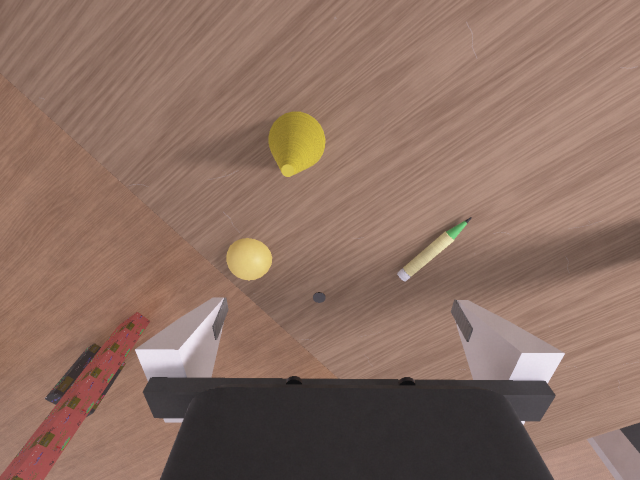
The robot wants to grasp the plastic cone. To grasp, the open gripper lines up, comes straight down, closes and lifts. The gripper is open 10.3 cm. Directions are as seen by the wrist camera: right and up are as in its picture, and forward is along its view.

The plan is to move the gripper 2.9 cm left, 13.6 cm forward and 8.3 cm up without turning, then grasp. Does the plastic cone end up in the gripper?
No

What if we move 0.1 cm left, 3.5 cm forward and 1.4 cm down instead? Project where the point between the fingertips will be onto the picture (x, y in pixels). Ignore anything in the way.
(333, 316)

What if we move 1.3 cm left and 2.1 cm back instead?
(310, 316)
